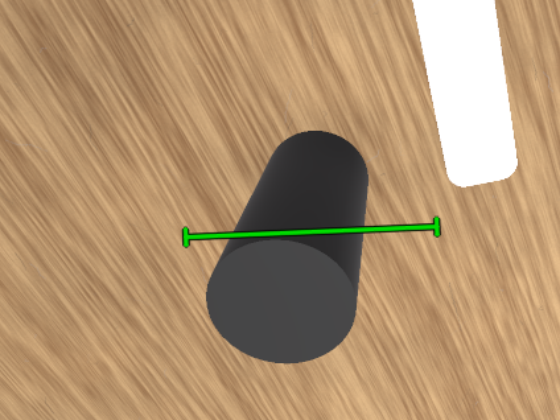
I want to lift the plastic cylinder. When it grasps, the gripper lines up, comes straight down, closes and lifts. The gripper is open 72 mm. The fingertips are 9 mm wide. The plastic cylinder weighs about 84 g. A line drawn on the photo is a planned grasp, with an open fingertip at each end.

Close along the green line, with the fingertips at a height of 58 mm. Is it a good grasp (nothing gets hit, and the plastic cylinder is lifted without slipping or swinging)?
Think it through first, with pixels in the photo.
Open fingertips: (185, 237) and (436, 226)
Way in: clear.
The fingers overlap it by 25 mm from their tips.
Width at the pads: 37 mm
Once gripped, the pads press on it about 15° from head-on.
Weight: about 84 g
Center of mass: (303, 229), 7 mm horizontally from the middle of where it's gripped
The pads can hold that.
Answer: Yes
